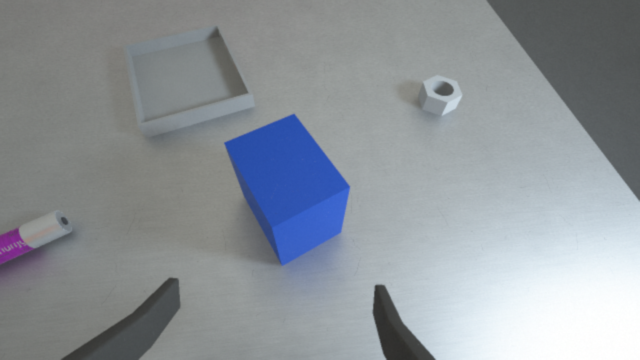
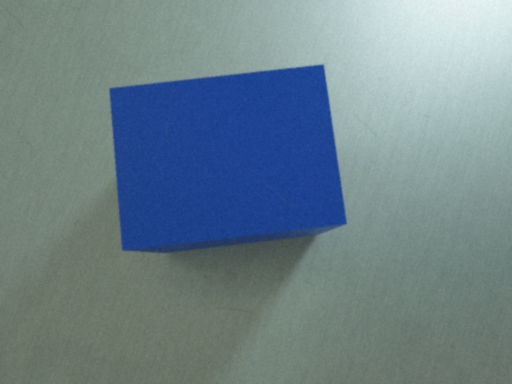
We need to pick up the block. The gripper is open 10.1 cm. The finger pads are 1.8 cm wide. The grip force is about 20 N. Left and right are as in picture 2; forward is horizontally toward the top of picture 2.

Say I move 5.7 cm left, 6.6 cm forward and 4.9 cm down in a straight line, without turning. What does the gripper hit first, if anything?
The block
